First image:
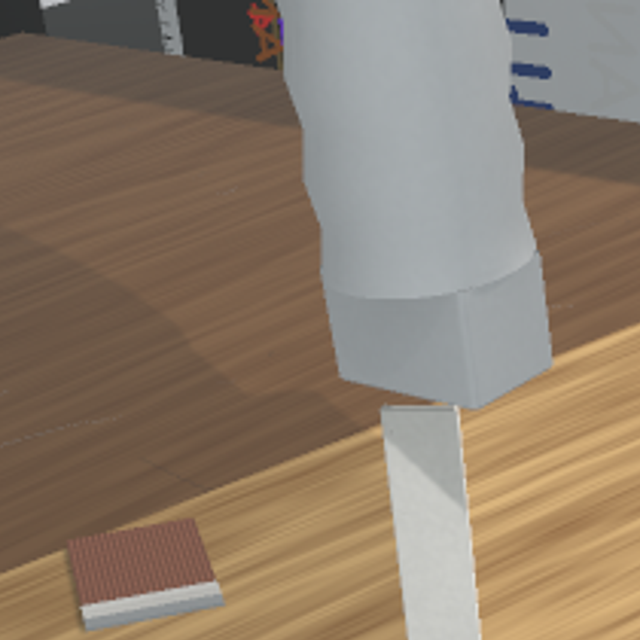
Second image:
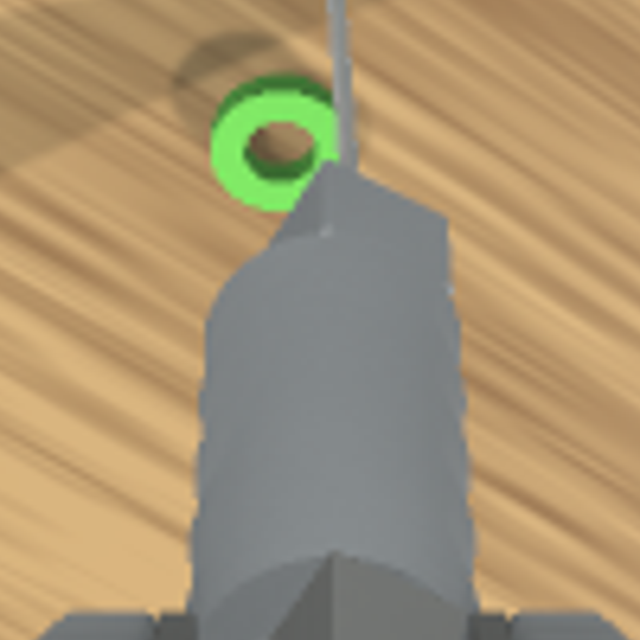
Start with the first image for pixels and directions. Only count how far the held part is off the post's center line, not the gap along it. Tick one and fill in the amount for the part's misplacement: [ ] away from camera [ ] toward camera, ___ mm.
Toward camera, 2 mm
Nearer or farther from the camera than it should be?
nearer
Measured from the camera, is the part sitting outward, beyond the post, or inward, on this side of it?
Inward
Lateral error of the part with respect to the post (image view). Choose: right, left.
Right
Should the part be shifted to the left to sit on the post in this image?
Yes
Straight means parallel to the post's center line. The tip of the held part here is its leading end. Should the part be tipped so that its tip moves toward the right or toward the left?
Its tip should move toward the left.
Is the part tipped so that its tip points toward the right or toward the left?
Its tip points toward the right.
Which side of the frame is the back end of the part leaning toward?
Left
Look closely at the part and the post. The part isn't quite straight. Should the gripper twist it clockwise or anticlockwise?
anticlockwise
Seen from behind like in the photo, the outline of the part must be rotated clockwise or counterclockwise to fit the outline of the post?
counterclockwise
